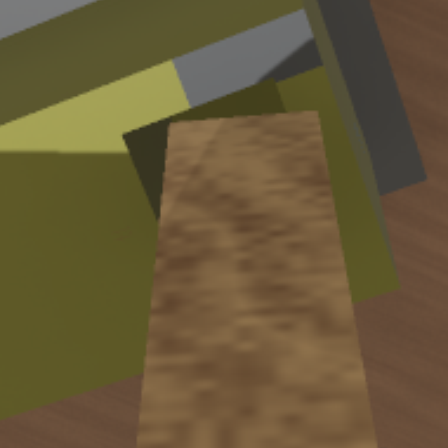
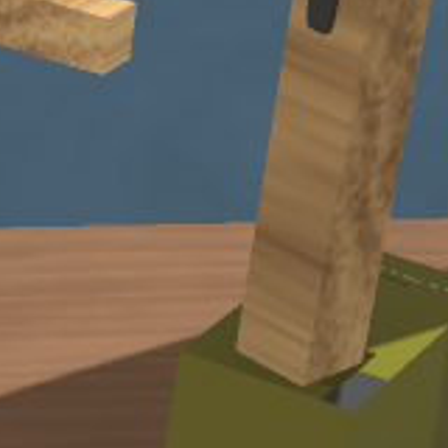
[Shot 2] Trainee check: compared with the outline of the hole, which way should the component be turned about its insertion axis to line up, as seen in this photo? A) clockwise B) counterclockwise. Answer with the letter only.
B
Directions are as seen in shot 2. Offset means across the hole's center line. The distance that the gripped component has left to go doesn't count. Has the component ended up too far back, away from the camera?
No
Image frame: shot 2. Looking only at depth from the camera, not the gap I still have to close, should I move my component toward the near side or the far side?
Toward the far side.
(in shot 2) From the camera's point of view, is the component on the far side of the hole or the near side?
The near side
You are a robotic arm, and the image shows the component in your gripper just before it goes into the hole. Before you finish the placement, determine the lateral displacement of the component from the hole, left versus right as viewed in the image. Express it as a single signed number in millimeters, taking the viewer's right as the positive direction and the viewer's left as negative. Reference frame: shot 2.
-2.8 mm
